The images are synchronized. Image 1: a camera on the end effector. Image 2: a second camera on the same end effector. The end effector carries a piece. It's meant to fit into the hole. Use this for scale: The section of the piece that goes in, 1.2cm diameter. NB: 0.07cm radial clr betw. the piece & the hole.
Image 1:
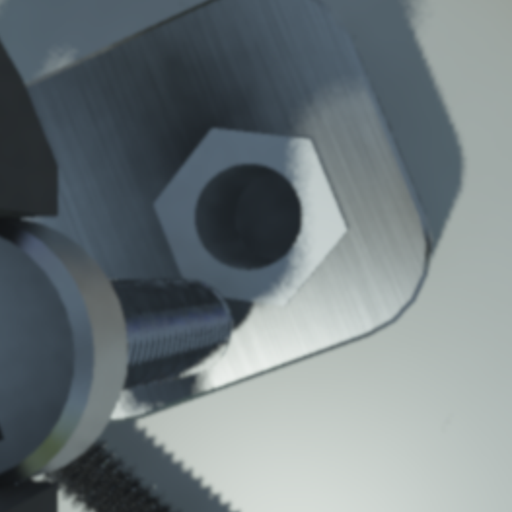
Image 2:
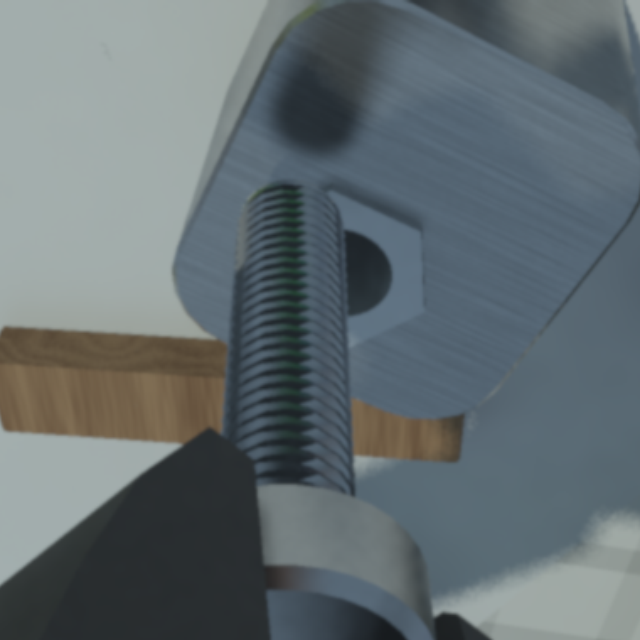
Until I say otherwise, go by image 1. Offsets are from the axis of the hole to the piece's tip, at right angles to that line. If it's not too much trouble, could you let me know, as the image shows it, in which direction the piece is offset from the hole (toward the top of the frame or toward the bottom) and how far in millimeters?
Toward the bottom of the frame, 13 mm
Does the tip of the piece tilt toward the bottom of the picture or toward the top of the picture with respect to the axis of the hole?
Down
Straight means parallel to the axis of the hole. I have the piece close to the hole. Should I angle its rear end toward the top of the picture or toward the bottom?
Bottom
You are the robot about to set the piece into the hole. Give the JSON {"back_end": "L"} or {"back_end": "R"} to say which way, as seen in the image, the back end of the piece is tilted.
{"back_end": "L"}
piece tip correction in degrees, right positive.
-7
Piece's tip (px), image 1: (186, 326)
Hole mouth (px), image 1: (248, 216)
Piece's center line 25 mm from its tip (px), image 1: (118, 334)
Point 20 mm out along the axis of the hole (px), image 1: (226, 217)
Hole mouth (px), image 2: (338, 274)
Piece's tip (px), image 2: (290, 224)
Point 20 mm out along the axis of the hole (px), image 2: (322, 378)
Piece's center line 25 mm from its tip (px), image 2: (288, 359)
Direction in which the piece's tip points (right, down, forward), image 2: [-0.01, -0.66, 0.75]
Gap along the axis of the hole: 10 mm
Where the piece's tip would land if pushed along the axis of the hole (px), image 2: (300, 175)
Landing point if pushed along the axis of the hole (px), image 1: (199, 320)
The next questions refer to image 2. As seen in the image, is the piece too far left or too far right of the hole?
Too far left
